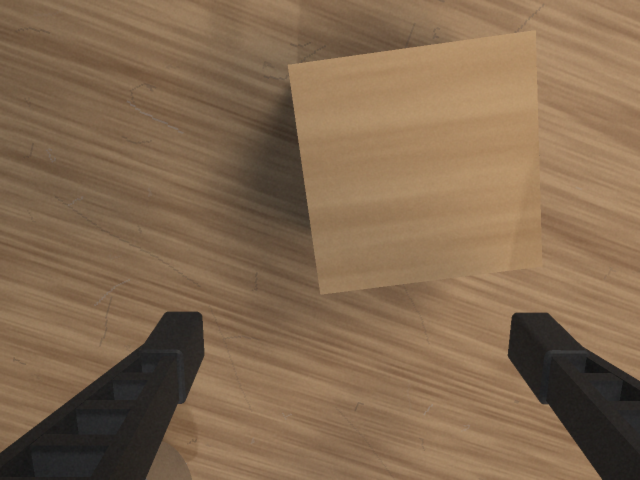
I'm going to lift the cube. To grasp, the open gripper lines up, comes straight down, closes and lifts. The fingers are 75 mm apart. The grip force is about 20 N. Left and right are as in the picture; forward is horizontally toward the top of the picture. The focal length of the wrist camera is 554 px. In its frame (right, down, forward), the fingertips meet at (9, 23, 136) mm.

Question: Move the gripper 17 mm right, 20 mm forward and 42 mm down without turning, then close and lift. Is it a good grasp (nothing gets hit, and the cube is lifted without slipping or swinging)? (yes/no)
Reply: yes
